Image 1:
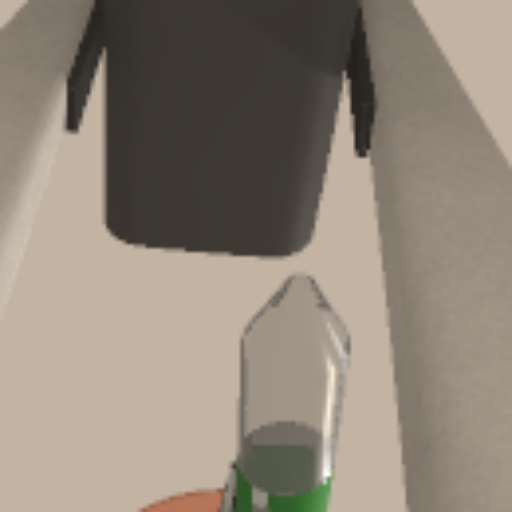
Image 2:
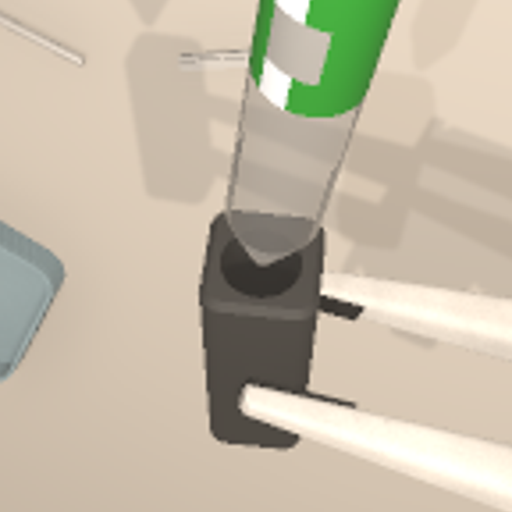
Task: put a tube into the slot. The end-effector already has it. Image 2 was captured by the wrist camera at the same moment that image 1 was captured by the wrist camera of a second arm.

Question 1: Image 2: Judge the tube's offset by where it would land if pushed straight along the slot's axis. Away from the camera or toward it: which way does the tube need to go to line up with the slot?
away
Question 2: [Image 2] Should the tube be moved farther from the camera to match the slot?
Yes
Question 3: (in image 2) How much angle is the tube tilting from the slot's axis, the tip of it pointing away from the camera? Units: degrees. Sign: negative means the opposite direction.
+5
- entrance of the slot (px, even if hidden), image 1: (220, 182)
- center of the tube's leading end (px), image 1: (300, 283)
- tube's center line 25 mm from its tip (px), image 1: (293, 372)
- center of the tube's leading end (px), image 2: (262, 255)
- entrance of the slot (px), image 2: (261, 262)
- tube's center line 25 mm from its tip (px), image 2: (280, 183)
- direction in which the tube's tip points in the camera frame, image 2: [-0.18, 0.38, 0.91]
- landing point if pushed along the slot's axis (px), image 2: (260, 315)
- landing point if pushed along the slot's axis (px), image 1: (318, 196)
